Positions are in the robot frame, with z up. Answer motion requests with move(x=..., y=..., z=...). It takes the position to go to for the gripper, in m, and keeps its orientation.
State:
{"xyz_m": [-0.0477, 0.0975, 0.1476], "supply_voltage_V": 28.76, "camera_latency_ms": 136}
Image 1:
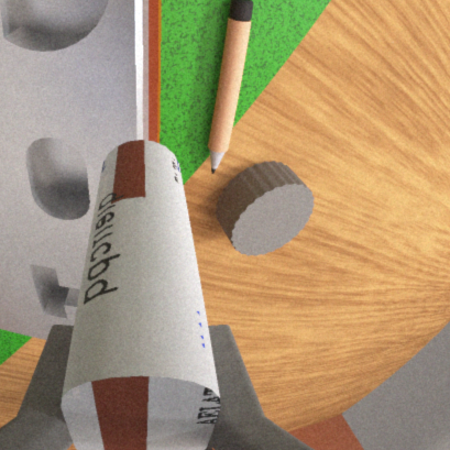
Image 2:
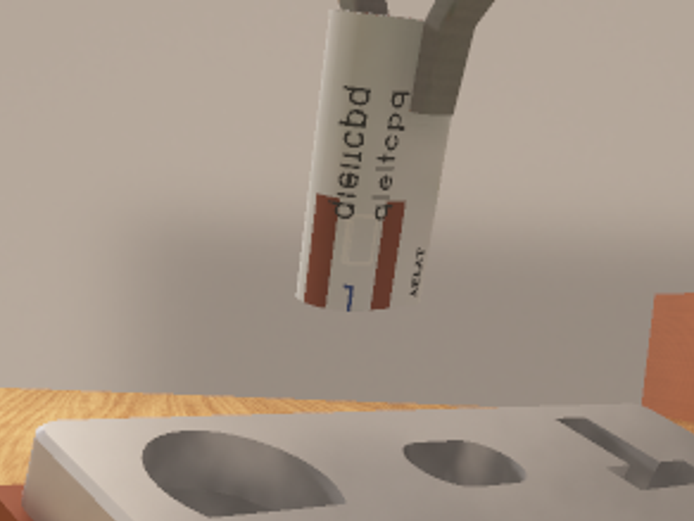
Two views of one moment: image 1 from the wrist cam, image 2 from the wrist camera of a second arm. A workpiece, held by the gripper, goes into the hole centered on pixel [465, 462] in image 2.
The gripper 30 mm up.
move(x=-0.0477, y=0.0975, z=0.1776)
